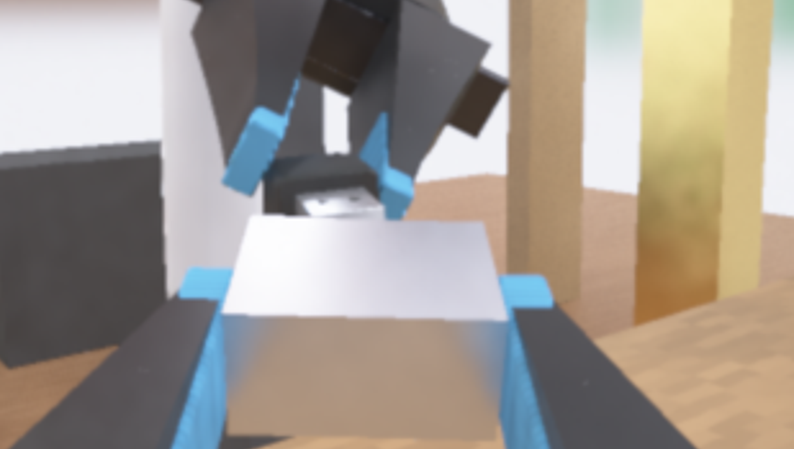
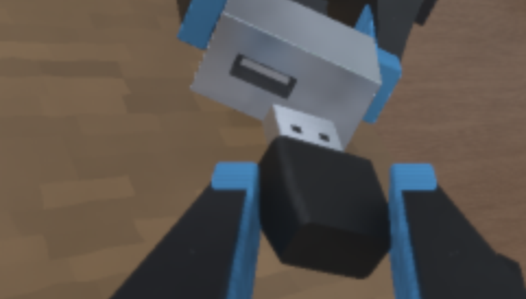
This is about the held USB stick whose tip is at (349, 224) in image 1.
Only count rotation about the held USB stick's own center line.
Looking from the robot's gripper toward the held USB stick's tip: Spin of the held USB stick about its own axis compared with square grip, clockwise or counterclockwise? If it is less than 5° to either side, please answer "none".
Clockwise
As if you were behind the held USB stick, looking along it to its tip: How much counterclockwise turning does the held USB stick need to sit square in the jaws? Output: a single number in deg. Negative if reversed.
+29
